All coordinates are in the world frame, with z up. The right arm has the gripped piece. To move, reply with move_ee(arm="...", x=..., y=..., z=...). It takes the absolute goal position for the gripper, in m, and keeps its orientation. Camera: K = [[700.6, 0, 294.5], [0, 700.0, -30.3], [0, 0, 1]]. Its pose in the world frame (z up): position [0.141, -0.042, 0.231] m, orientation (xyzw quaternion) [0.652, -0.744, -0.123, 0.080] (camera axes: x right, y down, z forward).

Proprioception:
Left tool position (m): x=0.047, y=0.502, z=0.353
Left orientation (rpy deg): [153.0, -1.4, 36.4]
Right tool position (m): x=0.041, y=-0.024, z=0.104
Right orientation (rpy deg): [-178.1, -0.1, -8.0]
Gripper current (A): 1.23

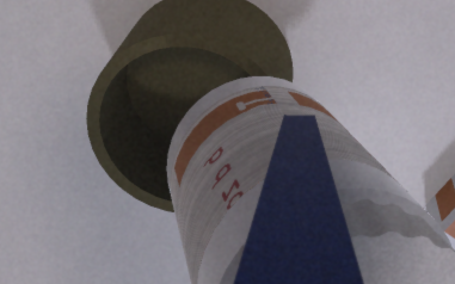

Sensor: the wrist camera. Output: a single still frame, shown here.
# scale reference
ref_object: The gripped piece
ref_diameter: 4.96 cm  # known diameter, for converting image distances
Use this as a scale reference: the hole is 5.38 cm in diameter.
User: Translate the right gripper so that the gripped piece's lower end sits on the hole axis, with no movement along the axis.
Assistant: move_ee(arm="right", x=0.046, y=-0.003, z=0.104)
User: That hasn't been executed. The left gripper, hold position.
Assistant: move_ee(arm="left", x=0.047, y=0.502, z=0.353)
